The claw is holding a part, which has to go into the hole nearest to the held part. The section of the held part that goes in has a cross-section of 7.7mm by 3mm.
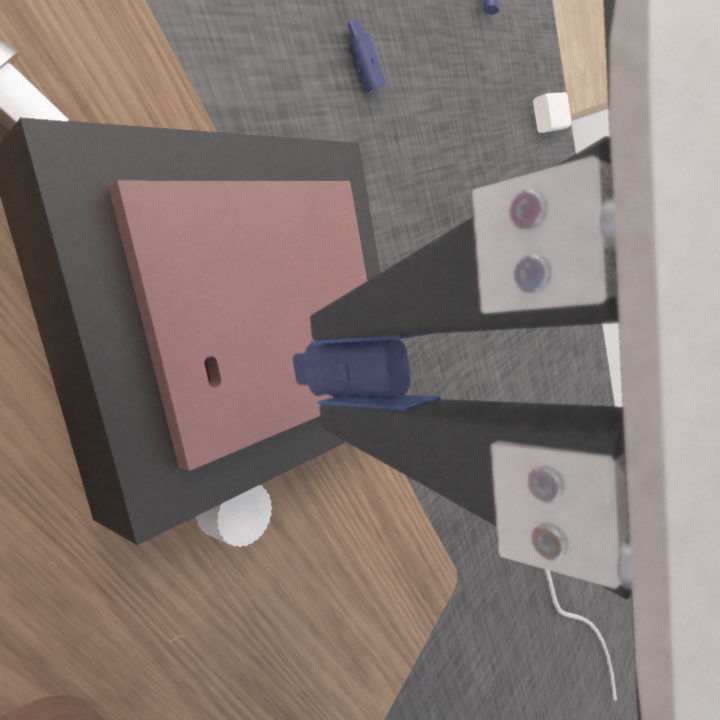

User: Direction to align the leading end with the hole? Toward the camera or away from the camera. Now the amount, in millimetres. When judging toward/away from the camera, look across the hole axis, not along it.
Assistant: Toward, 1.6 mm

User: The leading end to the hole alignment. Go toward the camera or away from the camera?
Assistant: Toward

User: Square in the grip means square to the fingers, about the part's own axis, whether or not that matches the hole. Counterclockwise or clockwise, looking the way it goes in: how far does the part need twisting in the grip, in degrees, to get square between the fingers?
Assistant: clockwise, 4 degrees

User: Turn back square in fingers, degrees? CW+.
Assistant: +4°

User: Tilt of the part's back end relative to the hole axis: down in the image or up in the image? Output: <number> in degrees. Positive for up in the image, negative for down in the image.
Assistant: 0

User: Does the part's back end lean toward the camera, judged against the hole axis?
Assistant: No

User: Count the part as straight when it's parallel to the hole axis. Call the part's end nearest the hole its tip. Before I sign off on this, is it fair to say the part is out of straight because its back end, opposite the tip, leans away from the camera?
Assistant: Yes

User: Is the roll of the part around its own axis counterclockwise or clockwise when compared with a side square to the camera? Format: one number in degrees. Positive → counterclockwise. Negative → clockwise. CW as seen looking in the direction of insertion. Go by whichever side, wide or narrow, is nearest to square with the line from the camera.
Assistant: 12

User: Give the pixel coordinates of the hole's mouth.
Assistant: [212, 371]

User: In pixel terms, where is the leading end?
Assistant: [298, 369]

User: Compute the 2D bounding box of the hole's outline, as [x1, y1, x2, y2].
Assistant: [204, 356, 221, 387]

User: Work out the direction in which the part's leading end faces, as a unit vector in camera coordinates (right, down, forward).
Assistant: [-0.75, 0.00, 0.67]

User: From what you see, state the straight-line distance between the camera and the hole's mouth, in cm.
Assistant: 15.0 cm

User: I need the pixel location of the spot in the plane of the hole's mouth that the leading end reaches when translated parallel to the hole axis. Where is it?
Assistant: [217, 369]

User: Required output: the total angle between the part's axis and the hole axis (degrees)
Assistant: 3 deg
